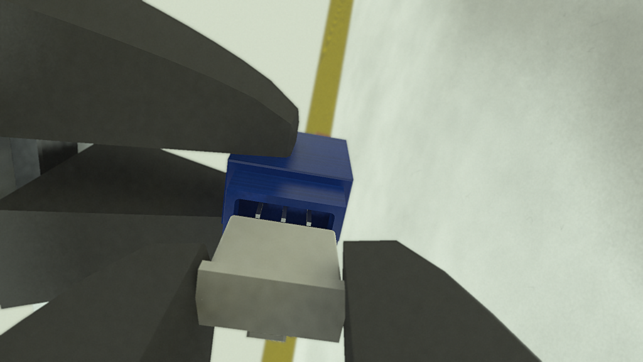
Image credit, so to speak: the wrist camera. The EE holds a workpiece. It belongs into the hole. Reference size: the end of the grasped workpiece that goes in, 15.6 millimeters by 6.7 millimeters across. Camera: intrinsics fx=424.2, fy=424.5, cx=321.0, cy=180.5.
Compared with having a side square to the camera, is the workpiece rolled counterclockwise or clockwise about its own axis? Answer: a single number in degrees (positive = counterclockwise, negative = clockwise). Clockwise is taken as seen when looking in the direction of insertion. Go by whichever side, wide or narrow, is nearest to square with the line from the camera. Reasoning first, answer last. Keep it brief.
Across its leading end, its midline runs from [228, 234] to [331, 249]
Square to the camera, that would run from [227, 235] to [331, 248]
So it's rolled about 1° clockwise
Answer: -1
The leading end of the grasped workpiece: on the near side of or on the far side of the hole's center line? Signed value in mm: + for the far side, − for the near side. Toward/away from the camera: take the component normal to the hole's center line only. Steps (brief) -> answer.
Leading end at [280, 242], hole at [282, 225]
Gap along the axis ≈ 4.9 mm
Pushed straight in, it lands at [282, 225]
Its miss has a component of 0.0 px to the far side
Scale that way ≈ 5.38 px/mm
Offset = 0.0 / 5.38 = 0.0 mm
Answer: 0.0
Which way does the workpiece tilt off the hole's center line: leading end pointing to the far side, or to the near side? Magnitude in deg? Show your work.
If it were straight, the workpiece would be seen about 34° from end-on
It's seen about 27° from end-on
Its rear end leans 34 - 27 = 7° to the near side, so its leading end points to the far side
Answer: 7° to the far side
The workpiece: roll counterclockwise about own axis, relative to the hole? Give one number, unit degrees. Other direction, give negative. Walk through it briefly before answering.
Across its leading end, its midline runs from [228, 234] to [331, 249]
Matched to the hole, that would run from [228, 234] to [331, 249]
So it's rolled about 0°
Answer: 0
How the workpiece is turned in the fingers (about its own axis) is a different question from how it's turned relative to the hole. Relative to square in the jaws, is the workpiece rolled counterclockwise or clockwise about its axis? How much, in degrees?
11° clockwise
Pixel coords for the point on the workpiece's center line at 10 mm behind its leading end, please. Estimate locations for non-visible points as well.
[275, 278]
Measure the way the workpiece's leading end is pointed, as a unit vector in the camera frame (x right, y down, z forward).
[-0.03, -0.33, 0.95]
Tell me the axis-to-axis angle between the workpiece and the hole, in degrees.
6
